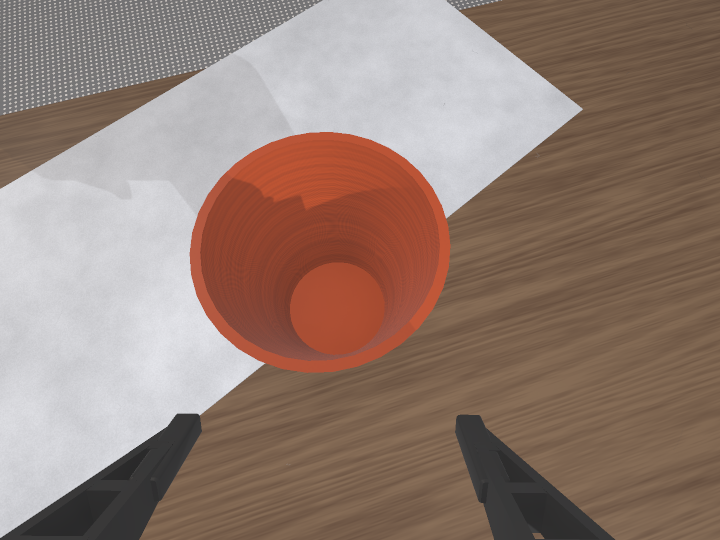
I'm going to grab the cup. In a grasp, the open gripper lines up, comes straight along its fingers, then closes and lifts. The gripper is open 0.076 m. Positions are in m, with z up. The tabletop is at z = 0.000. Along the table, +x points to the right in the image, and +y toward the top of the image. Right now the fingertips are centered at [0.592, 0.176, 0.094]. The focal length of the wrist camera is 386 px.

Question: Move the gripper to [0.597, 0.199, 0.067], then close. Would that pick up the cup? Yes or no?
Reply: No
